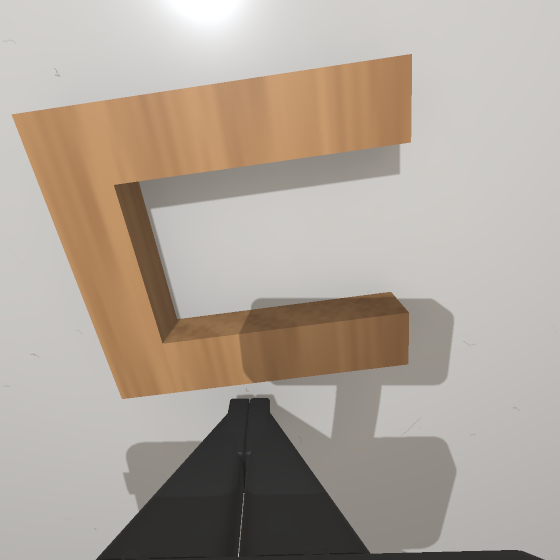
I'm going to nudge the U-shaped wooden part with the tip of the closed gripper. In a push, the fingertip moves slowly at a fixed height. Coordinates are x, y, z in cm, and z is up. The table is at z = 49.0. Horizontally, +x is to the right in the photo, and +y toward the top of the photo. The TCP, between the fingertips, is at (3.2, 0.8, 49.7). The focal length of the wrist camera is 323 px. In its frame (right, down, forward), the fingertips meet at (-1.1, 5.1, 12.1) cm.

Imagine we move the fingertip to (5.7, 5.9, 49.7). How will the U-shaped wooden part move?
It slides, and turns counterclockwise by about 25° (seen from above).

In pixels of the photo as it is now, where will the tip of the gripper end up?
(326, 290)
